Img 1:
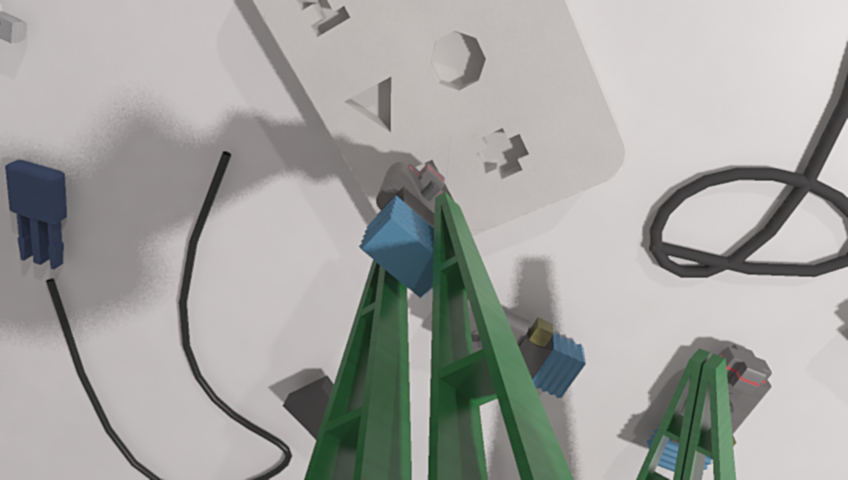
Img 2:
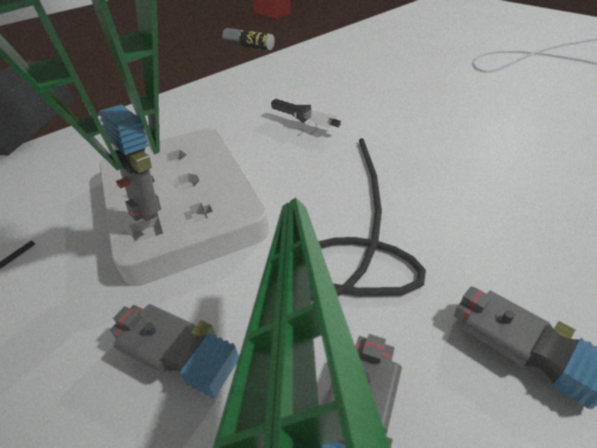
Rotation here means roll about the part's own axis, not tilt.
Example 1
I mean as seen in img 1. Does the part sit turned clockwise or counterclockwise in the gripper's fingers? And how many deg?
Counterclockwise, 11°
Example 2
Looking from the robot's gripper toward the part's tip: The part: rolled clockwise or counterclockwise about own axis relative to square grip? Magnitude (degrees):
Counterclockwise, 11°
